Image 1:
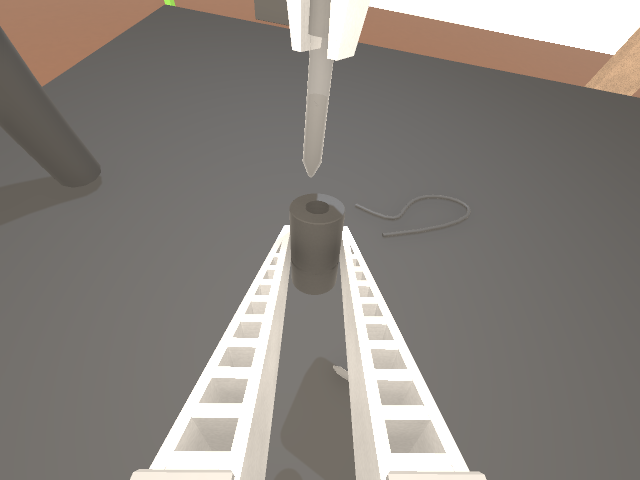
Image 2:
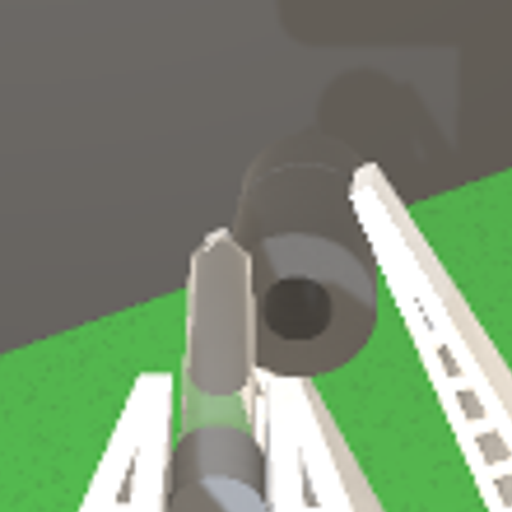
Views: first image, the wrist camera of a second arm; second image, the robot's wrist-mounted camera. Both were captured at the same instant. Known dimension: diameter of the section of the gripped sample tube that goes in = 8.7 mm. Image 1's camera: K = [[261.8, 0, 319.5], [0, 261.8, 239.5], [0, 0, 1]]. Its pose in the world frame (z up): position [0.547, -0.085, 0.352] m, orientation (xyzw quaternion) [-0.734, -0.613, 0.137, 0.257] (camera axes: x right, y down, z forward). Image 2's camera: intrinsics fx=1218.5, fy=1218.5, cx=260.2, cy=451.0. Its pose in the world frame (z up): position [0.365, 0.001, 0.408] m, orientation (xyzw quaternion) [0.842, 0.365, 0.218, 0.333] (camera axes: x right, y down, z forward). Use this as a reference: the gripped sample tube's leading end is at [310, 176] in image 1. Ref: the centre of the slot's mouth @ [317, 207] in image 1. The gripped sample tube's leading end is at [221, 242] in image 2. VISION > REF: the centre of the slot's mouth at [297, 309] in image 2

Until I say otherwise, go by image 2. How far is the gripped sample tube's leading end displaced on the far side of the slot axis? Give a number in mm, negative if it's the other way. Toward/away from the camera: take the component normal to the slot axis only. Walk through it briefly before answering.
Image 2: leading end at [221, 242], slot at [297, 309]
Image 1: leading end at [310, 176], slot at [317, 207]
Let g be the gap along the axis, d the offset away from image 2's camera, and s the offset to the right in image 2
s ≈ -12.9 mm
In image 2 it looks -8.5 mm out along the axis: 0.45 g + 0.89 d + 0.07 s = -8.5
In image 1 it looks 14.6 mm out along the axis: 0.84 g - 0.45 d - 0.3 s = 14.6
Solving: g = 6.5 mm, d = -11.8 mm
=> -11.8
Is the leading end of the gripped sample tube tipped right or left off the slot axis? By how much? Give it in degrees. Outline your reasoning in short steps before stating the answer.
Leading end at [221, 242]
50 mm back along its center line: [218, 442]
If it were straight, that would be at [177, 424]
The difference has a component of 42.6 px right
At about 8.92 px/mm, that's 42.6 / 8.92 = 4.8 mm
Its tail end leans asin(4.8 / 50) = 6° that way, so its leading end points left
=> Left, 6 degrees
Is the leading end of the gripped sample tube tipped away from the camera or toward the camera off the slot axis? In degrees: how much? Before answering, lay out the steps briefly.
Leading end at [221, 242]
50 mm back along its center line: [218, 442]
If it were straight, that would be at [177, 424]
The difference has a component of 12.0 px away from the camera
At about 7.45 px/mm, that's 12.0 / 7.45 = 1.6 mm
Its tail end leans asin(1.6 / 50) = 2° that way, so its leading end points toward the camera
=> Toward, 2 degrees
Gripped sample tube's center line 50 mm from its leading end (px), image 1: [322, 50]
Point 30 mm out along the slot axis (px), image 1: [320, 139]
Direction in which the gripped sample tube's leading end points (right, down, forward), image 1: [-0.11, 0.71, 0.70]
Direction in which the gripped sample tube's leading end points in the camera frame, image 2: [-0.02, -0.59, 0.81]
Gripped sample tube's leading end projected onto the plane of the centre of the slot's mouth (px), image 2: [225, 225]
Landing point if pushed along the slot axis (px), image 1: [310, 188]
